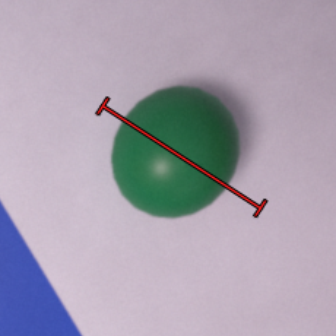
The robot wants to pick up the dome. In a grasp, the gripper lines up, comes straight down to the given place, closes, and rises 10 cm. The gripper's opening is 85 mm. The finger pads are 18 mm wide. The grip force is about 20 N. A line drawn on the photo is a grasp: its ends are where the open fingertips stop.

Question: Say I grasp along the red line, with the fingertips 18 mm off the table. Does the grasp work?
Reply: No
